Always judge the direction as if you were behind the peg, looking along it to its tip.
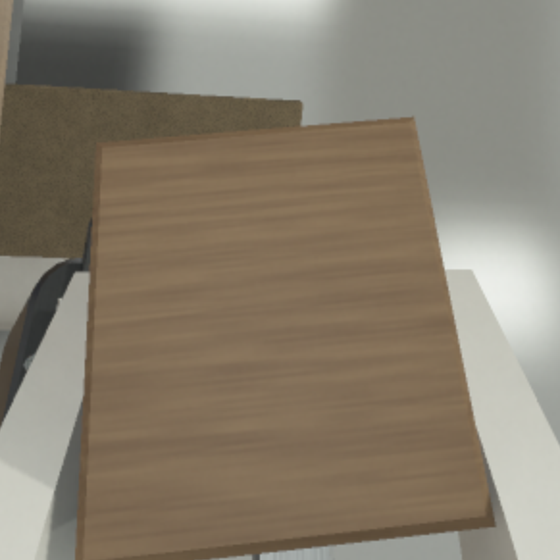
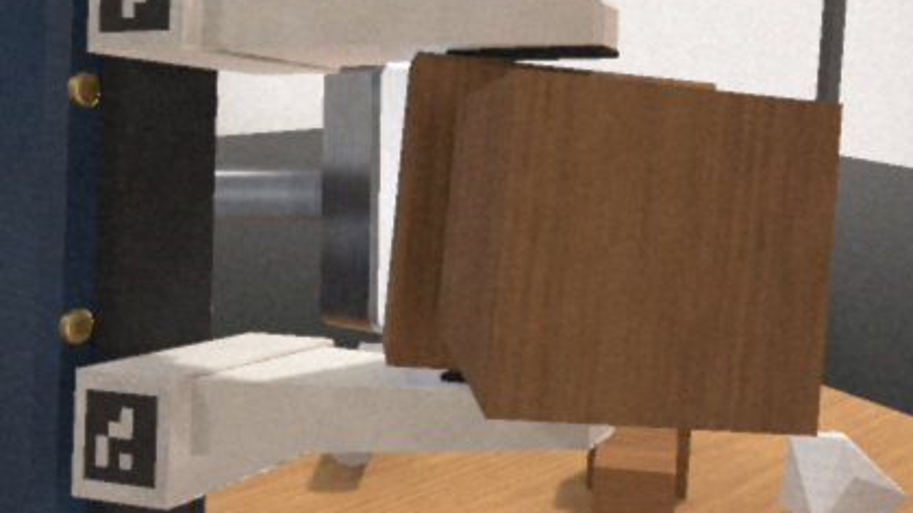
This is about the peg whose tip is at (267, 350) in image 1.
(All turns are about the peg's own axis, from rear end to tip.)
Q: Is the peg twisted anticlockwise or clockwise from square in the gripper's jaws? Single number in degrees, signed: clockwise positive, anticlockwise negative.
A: -4
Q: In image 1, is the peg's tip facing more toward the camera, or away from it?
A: away
